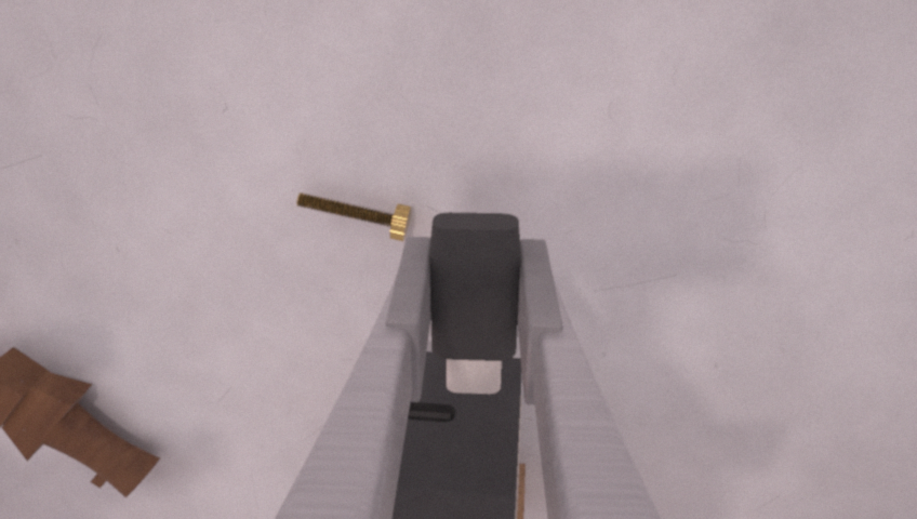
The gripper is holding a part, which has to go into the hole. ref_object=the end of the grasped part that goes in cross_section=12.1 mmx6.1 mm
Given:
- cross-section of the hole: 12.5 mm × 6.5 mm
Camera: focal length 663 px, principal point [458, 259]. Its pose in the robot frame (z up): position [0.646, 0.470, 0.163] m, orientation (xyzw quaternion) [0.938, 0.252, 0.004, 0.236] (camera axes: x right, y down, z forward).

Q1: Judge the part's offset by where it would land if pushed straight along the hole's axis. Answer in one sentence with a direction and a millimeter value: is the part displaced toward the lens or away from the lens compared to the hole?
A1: It is displaced 2 mm toward the lens.

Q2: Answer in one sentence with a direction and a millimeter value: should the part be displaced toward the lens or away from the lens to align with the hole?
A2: It should be displaced 2 mm away from the lens.

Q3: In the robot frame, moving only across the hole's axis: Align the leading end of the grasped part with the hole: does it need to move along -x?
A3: yes

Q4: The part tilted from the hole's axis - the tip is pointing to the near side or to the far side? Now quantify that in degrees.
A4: 0 deg

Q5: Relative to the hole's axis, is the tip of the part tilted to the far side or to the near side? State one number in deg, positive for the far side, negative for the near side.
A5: 0

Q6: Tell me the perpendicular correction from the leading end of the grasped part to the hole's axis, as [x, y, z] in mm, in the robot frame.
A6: [-9.1, -4.9, -0.7]

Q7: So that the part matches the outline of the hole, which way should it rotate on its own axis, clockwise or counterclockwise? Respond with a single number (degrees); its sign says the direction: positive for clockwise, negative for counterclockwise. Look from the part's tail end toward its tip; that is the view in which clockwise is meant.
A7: +3

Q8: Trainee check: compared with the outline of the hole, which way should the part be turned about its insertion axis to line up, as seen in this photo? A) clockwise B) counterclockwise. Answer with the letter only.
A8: A

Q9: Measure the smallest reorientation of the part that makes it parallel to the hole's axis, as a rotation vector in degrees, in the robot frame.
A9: [0, 0, 0]
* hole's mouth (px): [429, 411]
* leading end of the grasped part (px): [473, 385]
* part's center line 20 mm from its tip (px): [474, 309]
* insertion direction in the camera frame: [-0.01, 0.89, 0.45]
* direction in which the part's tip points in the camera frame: [0.00, 0.89, 0.45]
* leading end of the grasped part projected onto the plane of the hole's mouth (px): [472, 417]
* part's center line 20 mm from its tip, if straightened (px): [475, 309]
